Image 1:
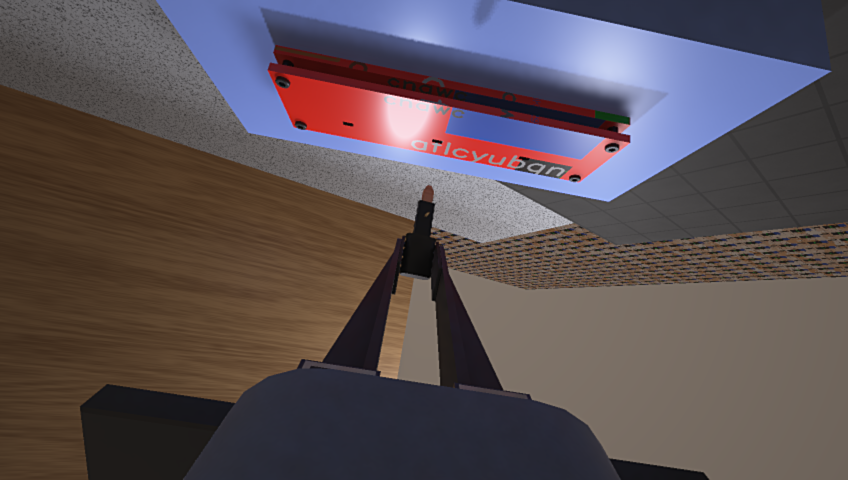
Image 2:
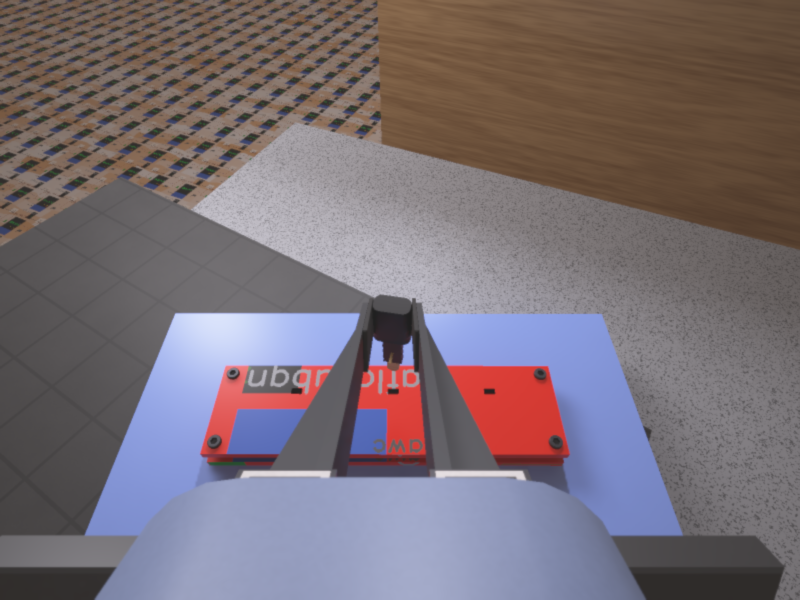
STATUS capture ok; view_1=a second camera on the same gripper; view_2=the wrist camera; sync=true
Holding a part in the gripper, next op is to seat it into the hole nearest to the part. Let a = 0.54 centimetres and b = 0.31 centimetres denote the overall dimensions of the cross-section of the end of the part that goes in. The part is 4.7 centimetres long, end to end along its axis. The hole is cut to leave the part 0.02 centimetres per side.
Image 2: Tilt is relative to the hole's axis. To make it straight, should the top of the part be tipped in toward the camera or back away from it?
It should be tipped 2 degrees back away from the camera.
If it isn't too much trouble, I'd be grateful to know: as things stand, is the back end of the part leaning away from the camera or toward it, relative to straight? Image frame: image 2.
Toward
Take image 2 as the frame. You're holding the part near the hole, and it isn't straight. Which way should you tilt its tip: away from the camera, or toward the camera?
toward
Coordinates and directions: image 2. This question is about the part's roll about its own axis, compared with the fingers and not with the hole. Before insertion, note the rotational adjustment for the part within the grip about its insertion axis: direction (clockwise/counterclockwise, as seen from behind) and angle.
Counterclockwise, 10°
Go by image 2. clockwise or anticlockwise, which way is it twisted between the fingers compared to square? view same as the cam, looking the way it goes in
clockwise
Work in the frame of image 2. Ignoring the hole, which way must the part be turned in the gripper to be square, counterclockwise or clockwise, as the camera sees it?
It must be turned counterclockwise in the gripper.
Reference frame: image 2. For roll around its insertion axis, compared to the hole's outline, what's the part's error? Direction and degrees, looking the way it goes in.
Clockwise 10°
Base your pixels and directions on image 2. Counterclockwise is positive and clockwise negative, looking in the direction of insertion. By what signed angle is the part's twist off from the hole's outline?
-10°
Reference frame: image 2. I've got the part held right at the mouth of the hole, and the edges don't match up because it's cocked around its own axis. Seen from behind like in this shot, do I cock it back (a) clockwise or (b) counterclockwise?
b
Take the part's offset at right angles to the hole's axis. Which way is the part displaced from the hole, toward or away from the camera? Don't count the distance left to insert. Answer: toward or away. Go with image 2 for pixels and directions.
toward
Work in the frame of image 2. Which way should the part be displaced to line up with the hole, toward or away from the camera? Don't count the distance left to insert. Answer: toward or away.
away
